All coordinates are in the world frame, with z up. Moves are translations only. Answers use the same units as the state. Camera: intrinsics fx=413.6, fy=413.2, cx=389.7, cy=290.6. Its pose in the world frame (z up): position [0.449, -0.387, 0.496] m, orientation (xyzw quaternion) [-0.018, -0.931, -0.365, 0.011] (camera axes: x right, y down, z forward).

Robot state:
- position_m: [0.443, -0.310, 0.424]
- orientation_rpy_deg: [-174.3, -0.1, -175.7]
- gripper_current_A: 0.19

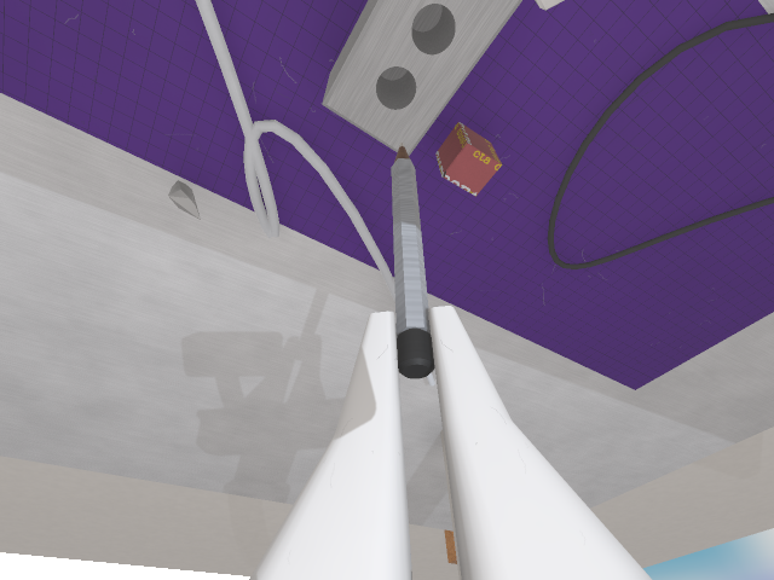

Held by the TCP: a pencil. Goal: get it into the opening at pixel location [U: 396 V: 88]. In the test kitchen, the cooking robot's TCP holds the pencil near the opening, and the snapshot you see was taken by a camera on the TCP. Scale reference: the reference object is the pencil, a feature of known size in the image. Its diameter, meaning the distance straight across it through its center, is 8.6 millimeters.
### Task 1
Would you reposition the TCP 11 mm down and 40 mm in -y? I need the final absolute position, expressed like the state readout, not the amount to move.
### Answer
[0.443, -0.350, 0.413]

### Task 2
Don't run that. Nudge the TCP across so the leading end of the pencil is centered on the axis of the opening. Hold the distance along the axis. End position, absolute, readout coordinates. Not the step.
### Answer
[0.444, -0.325, 0.424]

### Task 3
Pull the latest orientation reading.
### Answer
[-174.3, -0.1, -175.7]
